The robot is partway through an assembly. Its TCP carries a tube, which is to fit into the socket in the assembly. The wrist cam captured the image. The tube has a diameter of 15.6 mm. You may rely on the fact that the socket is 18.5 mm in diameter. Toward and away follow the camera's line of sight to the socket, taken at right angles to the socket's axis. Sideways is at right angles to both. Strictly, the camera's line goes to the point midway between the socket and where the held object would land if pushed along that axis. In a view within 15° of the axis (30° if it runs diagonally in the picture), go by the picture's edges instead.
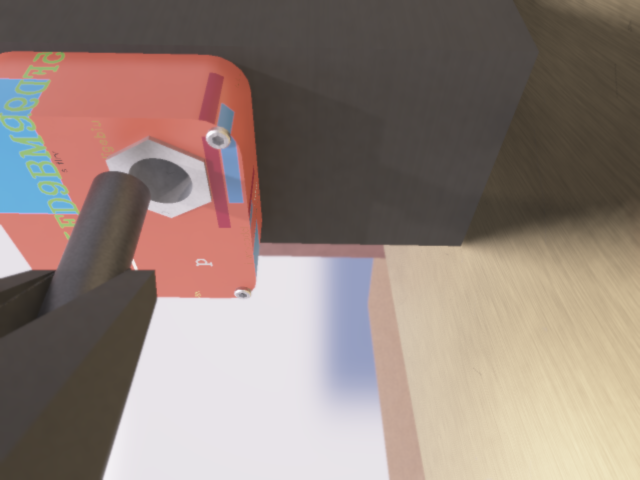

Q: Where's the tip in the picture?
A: [121, 192]
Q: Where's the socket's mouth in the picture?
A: [160, 181]
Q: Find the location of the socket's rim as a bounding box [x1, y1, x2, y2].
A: [128, 158, 192, 203]
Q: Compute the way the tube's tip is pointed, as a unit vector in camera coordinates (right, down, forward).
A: [0.02, -0.78, 0.63]
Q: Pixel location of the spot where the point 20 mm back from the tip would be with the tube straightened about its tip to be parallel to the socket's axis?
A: [102, 249]
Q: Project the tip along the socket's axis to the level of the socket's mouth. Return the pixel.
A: [129, 168]
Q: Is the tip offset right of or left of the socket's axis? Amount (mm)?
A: 9.2 mm left
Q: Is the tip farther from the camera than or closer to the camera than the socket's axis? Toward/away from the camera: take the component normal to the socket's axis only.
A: closer
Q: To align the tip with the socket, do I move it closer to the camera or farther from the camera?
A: farther
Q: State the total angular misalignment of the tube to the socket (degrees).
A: 0
